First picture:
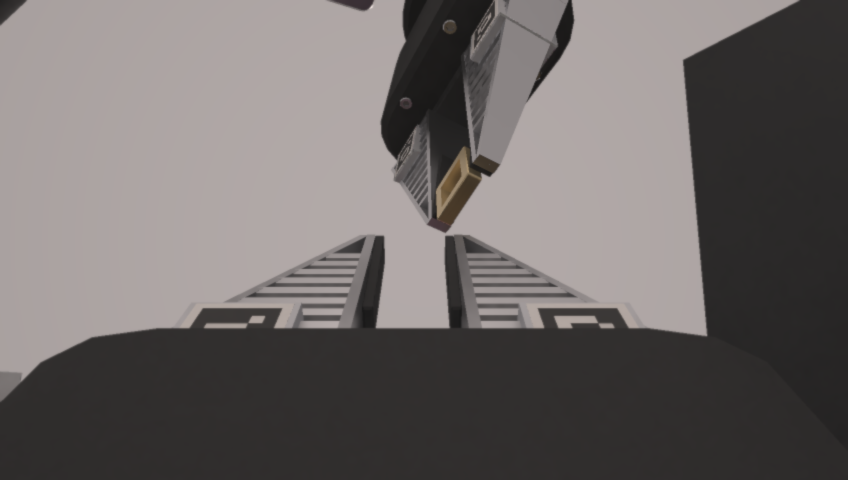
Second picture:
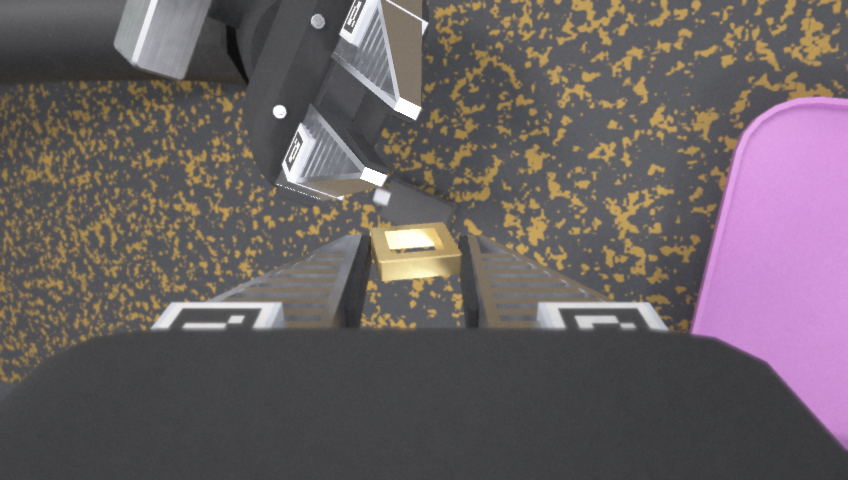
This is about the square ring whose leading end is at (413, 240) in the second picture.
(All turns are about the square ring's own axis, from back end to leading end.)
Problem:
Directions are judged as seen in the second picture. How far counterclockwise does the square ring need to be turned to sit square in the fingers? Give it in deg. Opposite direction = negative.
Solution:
-11.3
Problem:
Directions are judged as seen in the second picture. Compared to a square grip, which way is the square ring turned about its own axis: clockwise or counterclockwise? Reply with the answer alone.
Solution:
counterclockwise
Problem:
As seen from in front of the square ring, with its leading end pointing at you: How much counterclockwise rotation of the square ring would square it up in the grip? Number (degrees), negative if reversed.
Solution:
-11.3
